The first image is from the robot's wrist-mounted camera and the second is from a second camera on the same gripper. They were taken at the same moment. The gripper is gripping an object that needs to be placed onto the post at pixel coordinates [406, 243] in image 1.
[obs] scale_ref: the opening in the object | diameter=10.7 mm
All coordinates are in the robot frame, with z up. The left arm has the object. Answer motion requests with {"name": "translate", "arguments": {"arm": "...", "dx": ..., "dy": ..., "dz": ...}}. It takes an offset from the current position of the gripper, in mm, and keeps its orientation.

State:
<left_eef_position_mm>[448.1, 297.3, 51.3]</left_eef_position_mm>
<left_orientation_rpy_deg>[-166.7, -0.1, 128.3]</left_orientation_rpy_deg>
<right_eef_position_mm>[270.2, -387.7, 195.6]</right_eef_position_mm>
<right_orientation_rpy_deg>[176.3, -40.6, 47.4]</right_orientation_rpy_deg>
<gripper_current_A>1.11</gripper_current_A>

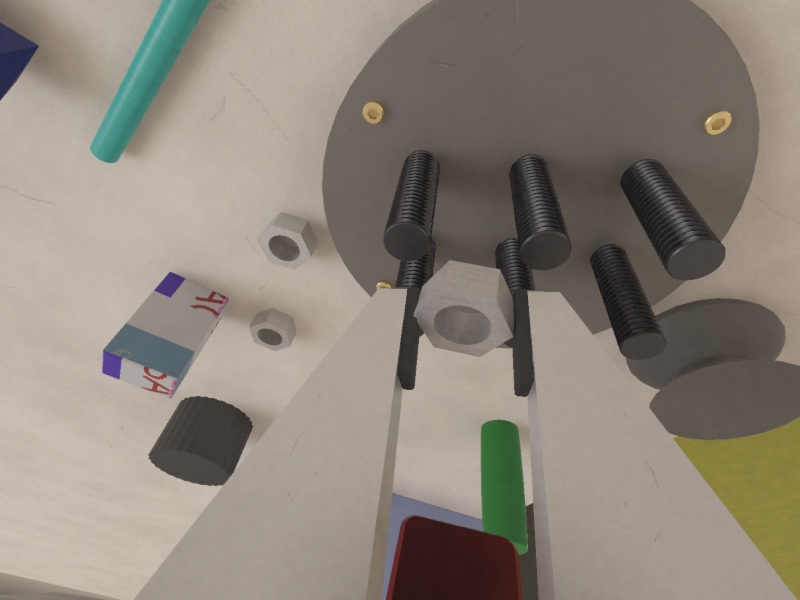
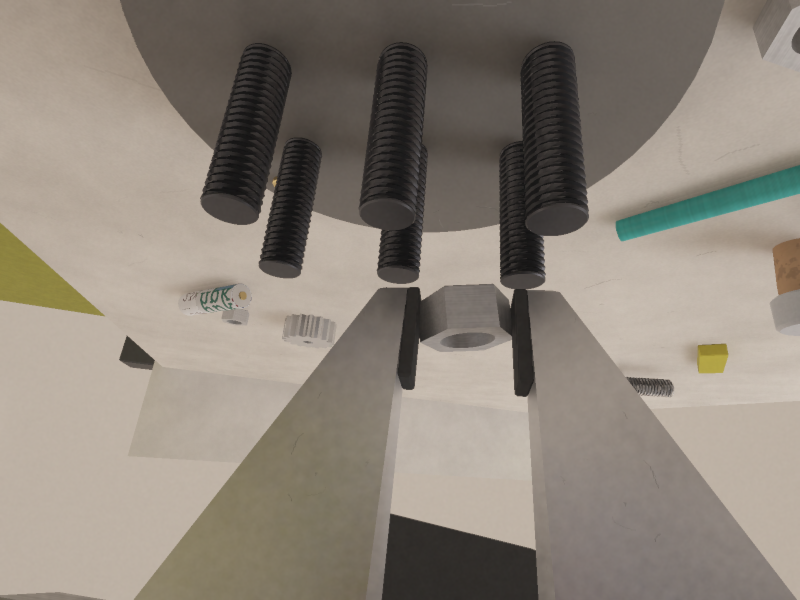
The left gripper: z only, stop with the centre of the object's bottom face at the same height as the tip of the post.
{"name": "translate", "arguments": {"arm": "left", "dx": 0.0, "dy": 0.0, "dz": -7.2}}
